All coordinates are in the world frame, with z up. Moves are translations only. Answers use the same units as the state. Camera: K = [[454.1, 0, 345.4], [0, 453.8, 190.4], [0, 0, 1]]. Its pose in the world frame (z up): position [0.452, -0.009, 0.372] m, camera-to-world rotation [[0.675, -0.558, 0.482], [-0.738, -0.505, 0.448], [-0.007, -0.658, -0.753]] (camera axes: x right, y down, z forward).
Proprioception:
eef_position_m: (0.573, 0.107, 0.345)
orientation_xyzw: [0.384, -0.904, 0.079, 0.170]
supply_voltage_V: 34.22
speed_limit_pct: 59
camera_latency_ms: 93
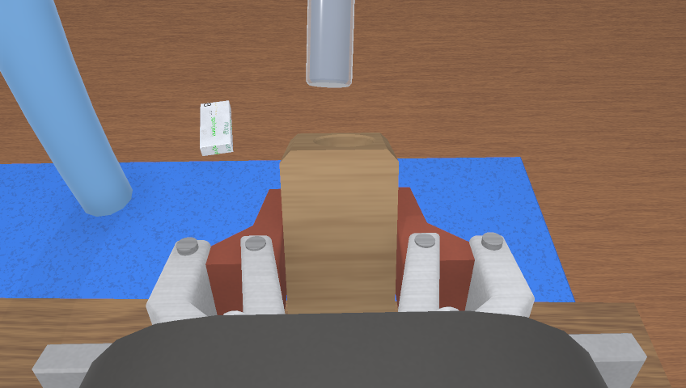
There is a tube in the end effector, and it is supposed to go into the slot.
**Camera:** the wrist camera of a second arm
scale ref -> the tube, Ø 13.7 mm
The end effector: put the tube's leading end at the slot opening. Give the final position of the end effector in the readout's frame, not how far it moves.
(0.556, 0.086, 0.347)
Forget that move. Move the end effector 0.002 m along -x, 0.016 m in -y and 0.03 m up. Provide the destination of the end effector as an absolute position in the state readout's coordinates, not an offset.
(0.571, 0.091, 0.375)
